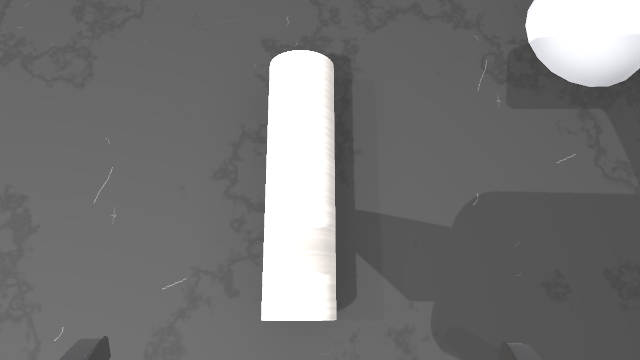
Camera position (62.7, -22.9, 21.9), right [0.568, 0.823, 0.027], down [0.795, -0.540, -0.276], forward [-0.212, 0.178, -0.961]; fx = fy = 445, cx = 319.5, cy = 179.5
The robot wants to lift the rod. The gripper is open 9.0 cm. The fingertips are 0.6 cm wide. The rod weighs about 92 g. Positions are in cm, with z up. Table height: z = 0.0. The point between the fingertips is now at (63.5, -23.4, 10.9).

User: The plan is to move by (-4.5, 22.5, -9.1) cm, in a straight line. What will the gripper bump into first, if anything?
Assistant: Nothing
